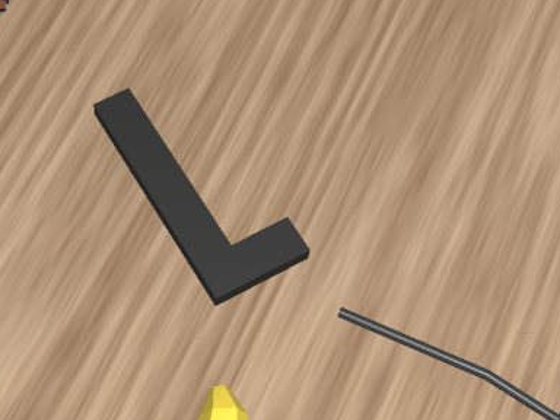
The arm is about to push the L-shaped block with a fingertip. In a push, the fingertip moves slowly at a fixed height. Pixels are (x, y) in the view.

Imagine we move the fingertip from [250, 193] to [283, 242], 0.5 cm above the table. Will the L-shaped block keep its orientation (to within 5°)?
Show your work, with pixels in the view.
In the view, it goes mostly down.
The center of mass is at [190, 204].
The push's line passes right of the center of mass.
Pushing down, right of the center of mass, turns it clockwise.
Answer: No.
